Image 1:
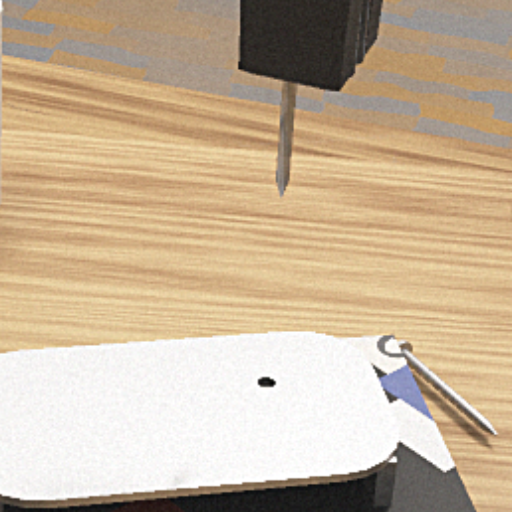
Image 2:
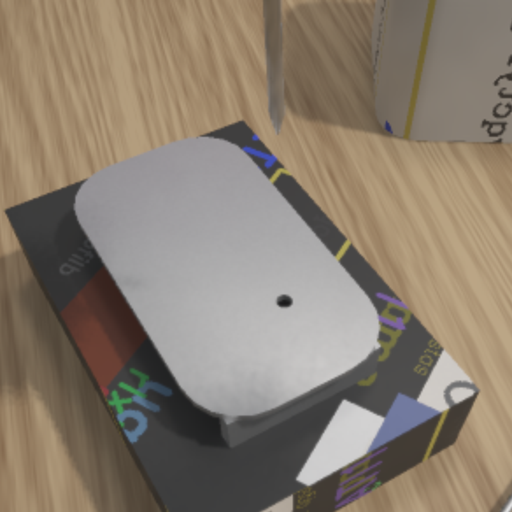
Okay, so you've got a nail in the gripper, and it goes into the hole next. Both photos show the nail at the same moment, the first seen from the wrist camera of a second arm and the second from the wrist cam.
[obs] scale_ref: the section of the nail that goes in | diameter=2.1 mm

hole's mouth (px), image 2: (284,301)
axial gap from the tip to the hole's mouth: 35 mm
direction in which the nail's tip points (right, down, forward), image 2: [0.03, 0.51, 0.86]
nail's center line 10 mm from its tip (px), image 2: (274,65)
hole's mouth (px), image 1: (266,382)
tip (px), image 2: (277,134)

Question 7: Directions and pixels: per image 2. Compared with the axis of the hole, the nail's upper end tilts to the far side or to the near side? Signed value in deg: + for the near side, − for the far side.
0
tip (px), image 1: (281,197)
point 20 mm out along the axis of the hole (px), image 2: (285,218)
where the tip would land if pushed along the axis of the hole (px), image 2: (277,301)
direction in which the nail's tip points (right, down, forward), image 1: [-0.08, 0.85, 0.52]

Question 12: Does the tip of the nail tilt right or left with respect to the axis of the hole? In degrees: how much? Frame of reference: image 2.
2° right

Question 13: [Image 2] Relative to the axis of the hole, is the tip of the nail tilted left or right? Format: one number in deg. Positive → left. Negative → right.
-2
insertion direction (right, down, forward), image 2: [0.00, 0.51, 0.86]
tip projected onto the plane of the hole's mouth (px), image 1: (264,386)
